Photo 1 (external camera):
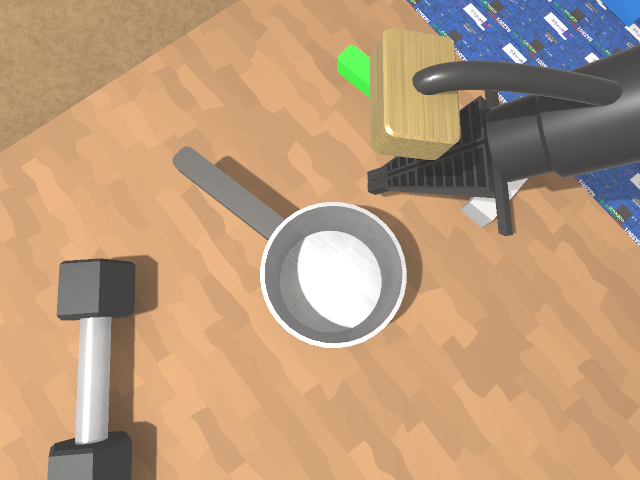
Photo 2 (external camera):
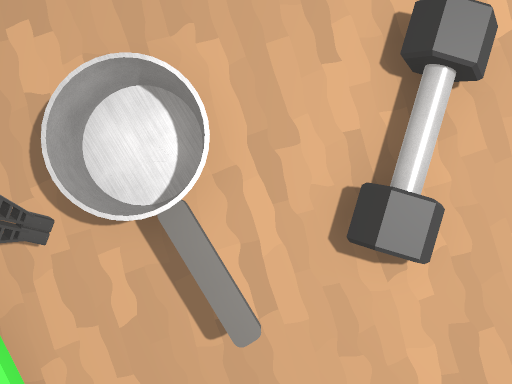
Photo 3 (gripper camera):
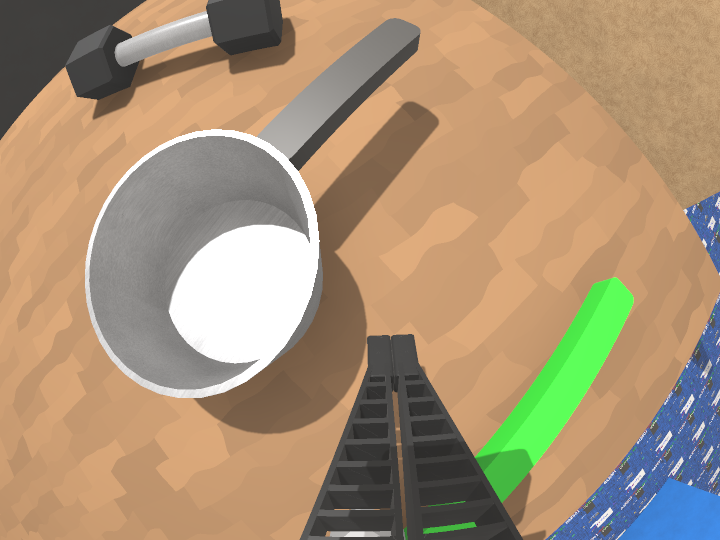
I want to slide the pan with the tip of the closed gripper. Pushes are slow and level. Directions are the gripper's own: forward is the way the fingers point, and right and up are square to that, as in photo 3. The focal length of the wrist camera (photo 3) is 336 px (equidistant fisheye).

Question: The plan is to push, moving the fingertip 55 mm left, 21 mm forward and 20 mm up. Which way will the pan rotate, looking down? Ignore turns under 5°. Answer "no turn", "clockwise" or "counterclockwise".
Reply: no turn

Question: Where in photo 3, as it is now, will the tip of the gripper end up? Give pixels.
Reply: (268, 284)
